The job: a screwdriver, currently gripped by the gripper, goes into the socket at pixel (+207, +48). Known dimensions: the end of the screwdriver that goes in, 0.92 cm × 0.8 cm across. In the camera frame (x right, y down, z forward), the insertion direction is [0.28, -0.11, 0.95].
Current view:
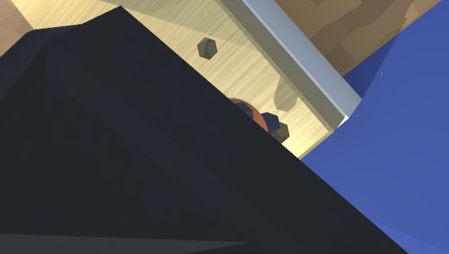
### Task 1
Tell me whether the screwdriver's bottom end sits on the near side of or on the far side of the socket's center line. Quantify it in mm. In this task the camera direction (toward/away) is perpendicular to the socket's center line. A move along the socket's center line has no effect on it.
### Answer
21.2 mm to the near side
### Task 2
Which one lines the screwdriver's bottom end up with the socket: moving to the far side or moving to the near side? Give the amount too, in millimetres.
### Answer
21.2 mm to the far side
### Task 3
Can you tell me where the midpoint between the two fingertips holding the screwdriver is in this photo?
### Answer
(112, 177)
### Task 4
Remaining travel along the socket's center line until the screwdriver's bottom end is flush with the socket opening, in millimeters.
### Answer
9.7 mm
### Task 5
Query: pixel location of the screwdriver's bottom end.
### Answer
(270, 123)
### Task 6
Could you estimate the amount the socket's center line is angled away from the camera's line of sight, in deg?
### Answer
23
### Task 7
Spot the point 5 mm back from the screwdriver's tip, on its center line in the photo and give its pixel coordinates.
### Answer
(265, 125)
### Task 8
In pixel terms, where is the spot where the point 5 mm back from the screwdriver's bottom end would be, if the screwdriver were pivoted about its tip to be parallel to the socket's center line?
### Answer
(266, 125)
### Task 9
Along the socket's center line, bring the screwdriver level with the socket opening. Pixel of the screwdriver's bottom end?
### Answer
(276, 119)
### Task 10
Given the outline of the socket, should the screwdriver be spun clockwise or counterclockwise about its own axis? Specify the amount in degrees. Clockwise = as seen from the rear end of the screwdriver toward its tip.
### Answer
3 degrees clockwise
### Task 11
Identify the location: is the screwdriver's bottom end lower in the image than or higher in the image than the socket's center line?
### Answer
lower
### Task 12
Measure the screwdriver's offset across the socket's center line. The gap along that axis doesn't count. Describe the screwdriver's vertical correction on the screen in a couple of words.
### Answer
Move it up
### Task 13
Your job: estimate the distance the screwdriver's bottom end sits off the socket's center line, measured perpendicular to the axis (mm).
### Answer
41.1
